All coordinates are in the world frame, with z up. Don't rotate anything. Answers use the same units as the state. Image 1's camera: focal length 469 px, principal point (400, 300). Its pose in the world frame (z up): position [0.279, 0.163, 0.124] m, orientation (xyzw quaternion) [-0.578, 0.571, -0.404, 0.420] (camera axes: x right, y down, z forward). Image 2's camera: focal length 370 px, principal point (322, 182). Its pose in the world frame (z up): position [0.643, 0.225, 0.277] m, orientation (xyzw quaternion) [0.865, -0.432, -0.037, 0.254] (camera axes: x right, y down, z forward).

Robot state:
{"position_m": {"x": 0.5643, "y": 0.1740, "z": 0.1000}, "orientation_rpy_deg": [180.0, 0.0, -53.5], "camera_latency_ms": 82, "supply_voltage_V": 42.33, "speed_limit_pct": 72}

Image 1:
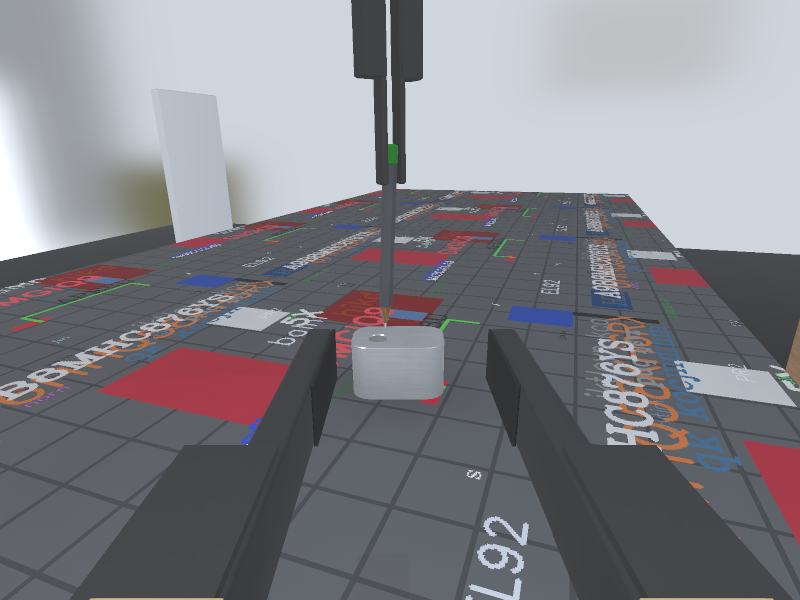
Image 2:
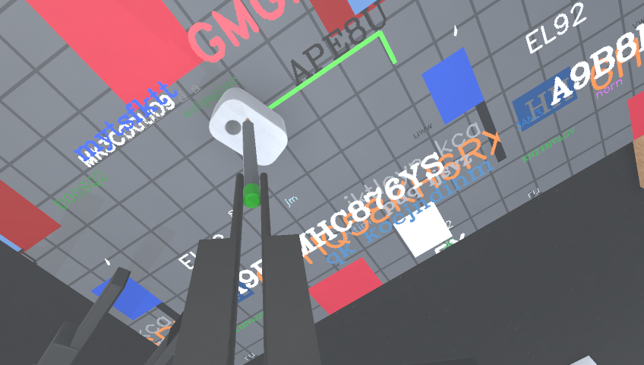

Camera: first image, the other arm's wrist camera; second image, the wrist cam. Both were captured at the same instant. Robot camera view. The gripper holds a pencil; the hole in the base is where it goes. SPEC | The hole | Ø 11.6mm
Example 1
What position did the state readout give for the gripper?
{"x": 0.5643, "y": 0.1740, "z": 0.1000}
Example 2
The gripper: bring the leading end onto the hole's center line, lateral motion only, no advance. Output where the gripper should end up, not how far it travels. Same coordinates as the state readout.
{"x": 0.5512, "y": 0.1778, "z": 0.1000}
